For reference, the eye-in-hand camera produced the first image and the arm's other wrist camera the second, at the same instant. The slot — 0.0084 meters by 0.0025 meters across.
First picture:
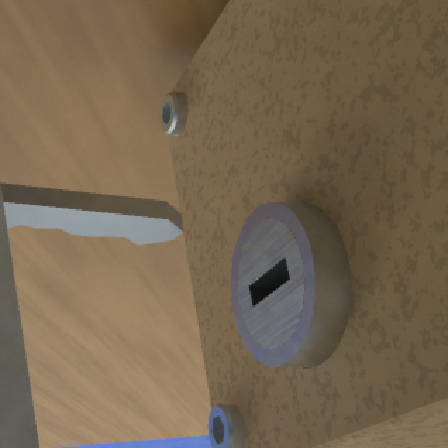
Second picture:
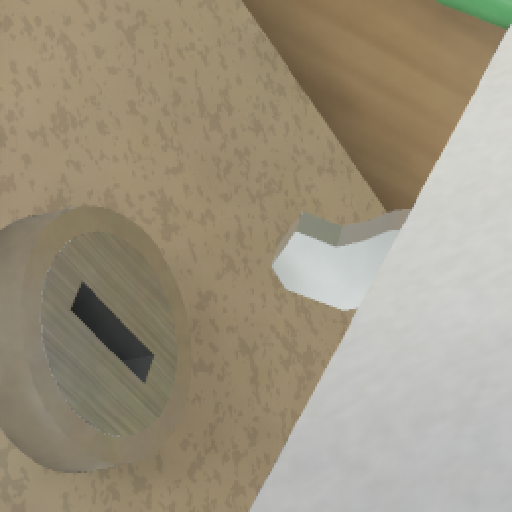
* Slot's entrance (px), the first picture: [268, 283]
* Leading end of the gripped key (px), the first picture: [177, 227]
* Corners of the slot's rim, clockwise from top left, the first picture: [249, 286], [285, 256], [290, 279], [253, 307]
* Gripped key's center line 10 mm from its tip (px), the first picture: [89, 217]
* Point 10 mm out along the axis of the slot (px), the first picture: [179, 278]
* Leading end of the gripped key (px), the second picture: [282, 267]
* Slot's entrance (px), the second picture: [113, 333]
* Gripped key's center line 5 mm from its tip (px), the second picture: [350, 256]
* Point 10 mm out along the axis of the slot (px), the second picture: [247, 309]
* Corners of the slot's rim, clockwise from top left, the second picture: [81, 280], [153, 355], [143, 384], [69, 310]
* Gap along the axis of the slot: 10.2 mm
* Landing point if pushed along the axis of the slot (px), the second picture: [150, 291]
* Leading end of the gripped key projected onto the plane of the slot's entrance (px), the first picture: [267, 232]

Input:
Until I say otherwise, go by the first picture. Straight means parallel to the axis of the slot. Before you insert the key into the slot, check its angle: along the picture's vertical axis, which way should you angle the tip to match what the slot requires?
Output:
Up

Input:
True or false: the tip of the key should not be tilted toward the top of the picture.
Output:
False

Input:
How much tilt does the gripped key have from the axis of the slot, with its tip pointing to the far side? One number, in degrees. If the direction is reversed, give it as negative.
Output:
3

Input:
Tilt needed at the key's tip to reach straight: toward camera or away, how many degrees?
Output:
Toward, 3°

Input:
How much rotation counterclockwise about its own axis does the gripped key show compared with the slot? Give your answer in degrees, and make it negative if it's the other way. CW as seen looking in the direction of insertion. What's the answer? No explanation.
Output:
-4

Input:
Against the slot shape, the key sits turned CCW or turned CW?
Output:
CW

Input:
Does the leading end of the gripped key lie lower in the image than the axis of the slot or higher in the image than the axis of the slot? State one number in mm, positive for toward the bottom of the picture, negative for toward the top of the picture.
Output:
-5.5

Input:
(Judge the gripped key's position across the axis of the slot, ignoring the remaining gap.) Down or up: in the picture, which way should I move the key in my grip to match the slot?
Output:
down

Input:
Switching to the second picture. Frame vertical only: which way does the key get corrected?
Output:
Toward the bottom

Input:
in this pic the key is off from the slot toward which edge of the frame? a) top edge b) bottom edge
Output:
a
